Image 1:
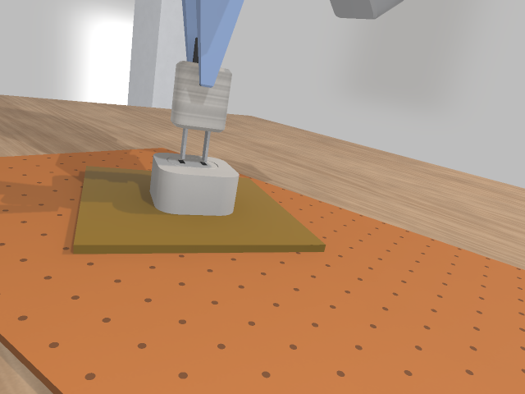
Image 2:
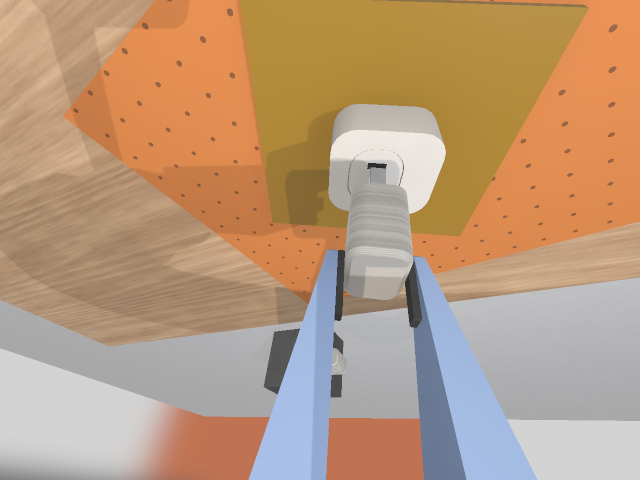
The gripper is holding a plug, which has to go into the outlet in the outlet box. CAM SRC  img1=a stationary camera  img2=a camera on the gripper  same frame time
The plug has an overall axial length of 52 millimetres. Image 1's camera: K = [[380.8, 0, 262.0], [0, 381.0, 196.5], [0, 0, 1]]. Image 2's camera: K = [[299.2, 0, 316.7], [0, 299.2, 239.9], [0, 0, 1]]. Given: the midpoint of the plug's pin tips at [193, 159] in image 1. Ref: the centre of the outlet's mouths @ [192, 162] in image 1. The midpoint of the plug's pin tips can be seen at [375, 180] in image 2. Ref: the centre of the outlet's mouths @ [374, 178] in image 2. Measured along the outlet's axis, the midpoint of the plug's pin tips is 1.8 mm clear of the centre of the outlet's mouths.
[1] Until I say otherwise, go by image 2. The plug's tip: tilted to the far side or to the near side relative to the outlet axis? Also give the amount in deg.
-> 0°

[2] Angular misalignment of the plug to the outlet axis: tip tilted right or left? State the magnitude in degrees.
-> 2° right

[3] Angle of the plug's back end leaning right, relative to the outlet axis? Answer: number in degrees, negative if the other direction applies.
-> -2

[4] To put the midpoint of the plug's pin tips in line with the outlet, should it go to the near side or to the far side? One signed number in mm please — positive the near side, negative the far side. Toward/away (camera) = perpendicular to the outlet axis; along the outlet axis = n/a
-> 0.0
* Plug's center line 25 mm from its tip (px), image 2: [375, 221]
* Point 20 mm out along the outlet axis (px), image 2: [376, 209]
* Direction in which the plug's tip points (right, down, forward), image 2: [0.13, -0.75, 0.64]
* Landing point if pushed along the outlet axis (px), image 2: [375, 178]
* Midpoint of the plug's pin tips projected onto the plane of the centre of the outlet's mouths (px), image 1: [192, 162]

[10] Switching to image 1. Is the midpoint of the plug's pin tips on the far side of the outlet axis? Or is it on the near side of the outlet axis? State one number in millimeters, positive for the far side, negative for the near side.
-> -0.3
